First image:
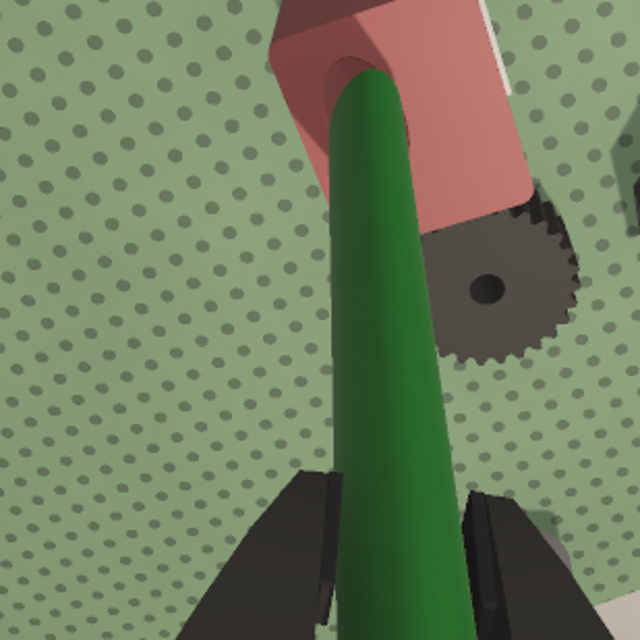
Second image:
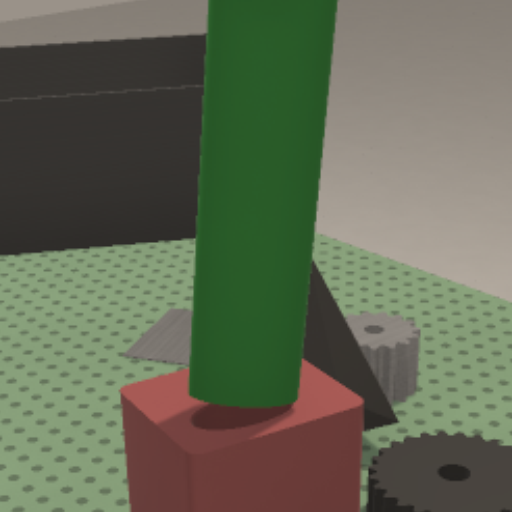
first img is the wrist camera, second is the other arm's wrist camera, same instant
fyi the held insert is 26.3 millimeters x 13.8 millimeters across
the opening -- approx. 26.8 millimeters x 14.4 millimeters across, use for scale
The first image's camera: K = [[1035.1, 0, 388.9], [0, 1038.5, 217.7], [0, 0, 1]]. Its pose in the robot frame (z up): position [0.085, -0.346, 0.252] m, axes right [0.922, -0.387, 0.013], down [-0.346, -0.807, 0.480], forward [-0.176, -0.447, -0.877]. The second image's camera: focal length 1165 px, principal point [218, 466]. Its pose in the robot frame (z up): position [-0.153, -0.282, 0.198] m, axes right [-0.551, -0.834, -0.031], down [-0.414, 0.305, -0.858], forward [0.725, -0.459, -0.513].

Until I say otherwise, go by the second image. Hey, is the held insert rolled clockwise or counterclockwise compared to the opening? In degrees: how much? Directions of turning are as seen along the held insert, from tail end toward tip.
27.8° clockwise

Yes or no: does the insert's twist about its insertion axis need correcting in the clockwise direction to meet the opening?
No

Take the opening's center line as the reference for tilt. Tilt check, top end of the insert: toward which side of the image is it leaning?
Right

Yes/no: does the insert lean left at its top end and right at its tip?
no

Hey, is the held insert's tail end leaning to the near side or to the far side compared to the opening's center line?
Far side

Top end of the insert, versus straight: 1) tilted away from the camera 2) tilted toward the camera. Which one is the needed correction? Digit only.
2
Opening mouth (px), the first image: [365, 122]
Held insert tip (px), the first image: [365, 130]
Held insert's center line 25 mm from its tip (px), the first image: [370, 203]
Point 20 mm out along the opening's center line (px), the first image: [365, 167]
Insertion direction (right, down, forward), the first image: [-0.01, -0.48, 0.88]
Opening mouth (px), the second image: [243, 409]
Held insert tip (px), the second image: [243, 395]
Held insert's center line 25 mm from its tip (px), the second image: [250, 295]
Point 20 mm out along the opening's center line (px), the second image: [241, 333]
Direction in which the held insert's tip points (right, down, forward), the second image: [-0.06, 0.89, 0.46]
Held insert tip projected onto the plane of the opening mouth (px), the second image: [243, 410]
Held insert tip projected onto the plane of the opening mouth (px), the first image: [365, 122]

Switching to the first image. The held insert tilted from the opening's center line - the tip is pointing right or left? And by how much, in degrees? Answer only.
2.7° left

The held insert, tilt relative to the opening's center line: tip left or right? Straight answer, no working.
Left
